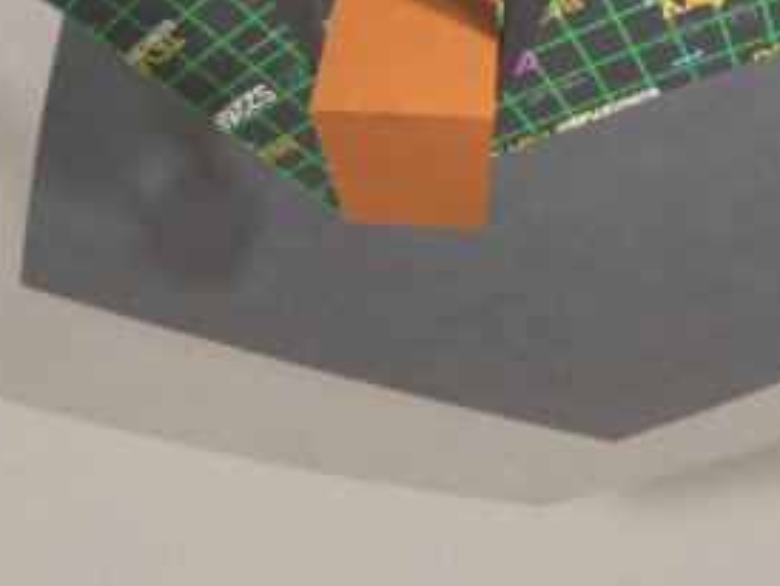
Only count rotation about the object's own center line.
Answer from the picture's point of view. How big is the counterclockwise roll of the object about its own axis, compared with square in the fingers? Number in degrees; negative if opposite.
-6
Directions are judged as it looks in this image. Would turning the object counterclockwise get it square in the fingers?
yes
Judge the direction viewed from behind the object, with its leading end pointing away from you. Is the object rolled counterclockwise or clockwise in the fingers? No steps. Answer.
clockwise
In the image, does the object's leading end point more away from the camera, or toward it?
away
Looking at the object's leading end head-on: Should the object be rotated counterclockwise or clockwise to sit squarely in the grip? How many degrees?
clockwise, 6°
